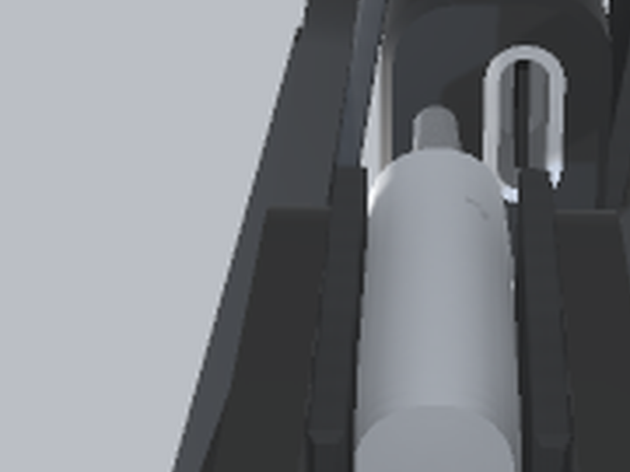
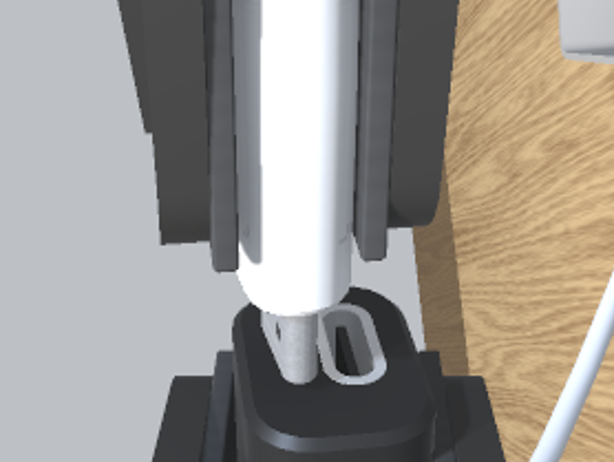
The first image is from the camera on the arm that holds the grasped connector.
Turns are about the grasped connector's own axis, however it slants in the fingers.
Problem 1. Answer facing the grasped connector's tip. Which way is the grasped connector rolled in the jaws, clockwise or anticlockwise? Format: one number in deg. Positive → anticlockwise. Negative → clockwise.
-8

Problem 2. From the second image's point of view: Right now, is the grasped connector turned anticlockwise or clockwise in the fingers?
Anticlockwise

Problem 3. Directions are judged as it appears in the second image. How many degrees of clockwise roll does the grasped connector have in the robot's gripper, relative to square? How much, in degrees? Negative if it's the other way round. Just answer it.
-8
